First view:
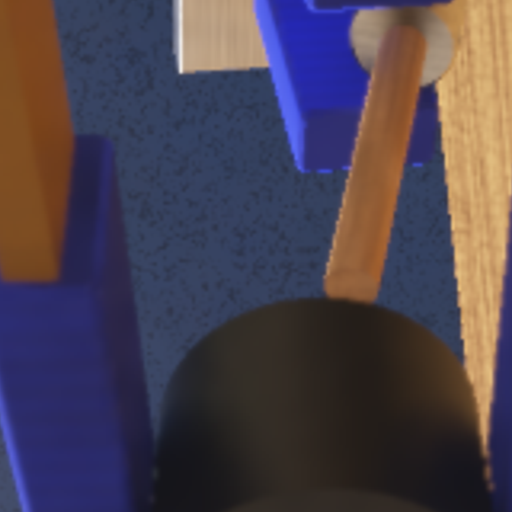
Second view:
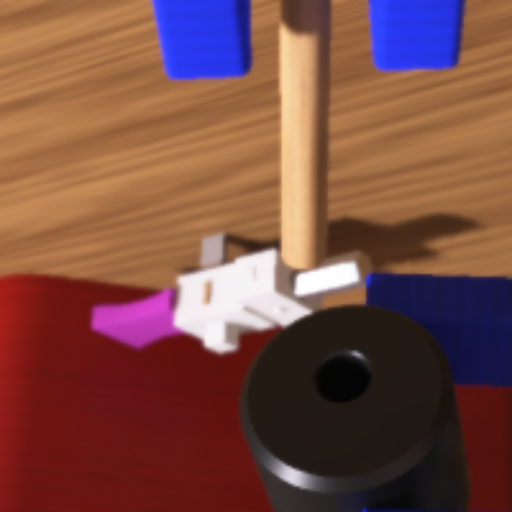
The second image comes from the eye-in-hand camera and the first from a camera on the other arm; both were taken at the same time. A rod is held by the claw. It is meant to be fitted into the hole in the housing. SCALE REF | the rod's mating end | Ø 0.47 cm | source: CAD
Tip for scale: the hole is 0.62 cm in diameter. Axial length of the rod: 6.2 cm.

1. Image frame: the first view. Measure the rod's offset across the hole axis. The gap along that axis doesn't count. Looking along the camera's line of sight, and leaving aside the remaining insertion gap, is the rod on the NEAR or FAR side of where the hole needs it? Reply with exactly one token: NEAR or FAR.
FAR
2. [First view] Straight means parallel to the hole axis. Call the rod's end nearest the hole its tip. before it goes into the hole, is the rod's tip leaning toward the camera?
no
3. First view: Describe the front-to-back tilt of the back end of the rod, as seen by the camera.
Leaning toward the camera
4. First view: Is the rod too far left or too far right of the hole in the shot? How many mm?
Right, 2 mm
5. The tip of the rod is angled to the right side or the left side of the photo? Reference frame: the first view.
It is angled to the left side.
